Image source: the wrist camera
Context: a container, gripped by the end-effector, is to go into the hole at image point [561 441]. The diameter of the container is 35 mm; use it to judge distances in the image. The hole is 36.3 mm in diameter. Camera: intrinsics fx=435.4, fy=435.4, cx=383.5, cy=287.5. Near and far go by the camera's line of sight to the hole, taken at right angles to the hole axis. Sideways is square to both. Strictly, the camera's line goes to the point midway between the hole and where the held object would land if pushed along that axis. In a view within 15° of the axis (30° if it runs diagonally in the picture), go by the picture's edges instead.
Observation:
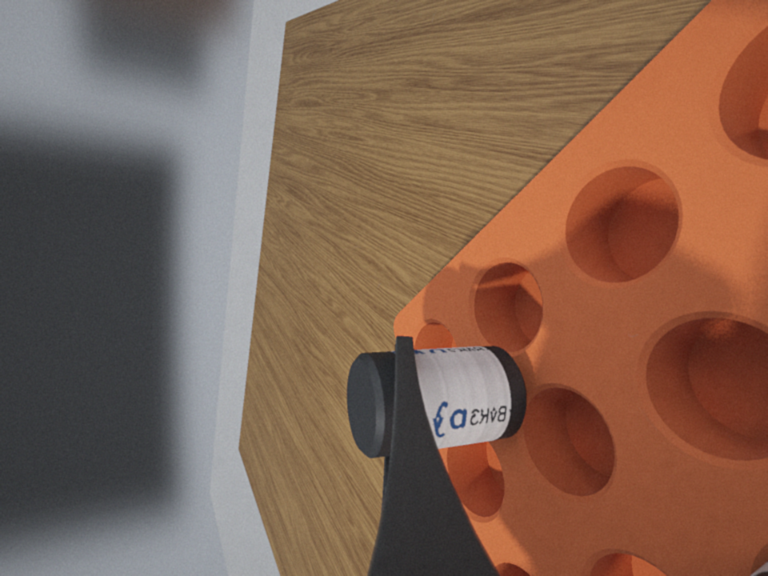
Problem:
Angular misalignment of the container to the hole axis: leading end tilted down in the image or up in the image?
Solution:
down
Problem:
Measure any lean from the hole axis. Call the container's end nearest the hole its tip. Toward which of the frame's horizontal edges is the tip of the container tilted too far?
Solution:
Toward the bottom edge
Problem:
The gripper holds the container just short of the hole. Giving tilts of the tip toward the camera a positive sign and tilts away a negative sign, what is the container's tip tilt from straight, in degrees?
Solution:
+9°
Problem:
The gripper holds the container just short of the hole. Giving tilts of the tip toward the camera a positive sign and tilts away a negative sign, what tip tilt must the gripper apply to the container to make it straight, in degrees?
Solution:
-9°
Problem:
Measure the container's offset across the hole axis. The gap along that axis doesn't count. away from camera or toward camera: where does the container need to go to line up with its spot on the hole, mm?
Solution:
toward camera, 17.0 mm
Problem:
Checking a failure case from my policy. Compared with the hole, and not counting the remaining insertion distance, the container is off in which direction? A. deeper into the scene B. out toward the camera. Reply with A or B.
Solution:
A
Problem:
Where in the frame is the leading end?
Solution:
[500, 390]
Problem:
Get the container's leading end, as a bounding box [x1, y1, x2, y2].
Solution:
[477, 350, 526, 431]
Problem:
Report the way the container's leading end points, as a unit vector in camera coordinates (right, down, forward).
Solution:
[0.93, 0.00, 0.37]
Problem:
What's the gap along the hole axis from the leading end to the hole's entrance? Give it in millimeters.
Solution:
4.6 mm
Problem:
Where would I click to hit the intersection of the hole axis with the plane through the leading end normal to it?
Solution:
[552, 443]
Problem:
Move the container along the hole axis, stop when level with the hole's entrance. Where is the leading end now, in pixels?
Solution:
[508, 389]
